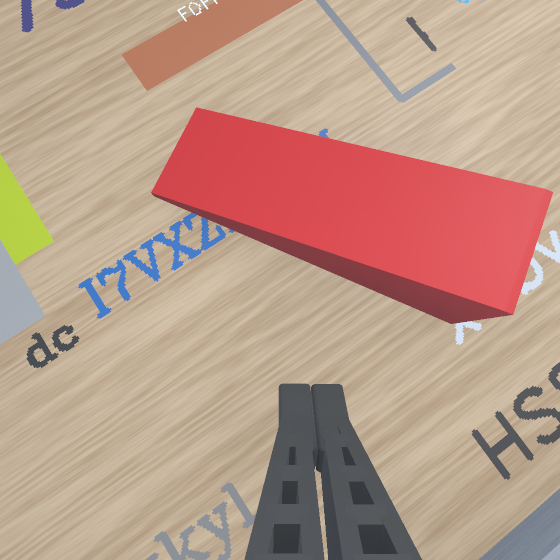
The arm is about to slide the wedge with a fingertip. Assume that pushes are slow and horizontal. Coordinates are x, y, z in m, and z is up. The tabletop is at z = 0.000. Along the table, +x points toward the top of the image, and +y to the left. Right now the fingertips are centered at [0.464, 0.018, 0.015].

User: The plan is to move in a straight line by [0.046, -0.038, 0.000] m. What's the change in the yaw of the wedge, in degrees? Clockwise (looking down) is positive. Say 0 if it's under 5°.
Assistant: -27

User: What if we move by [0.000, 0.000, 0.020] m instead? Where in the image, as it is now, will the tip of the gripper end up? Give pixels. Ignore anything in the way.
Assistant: [318, 404]
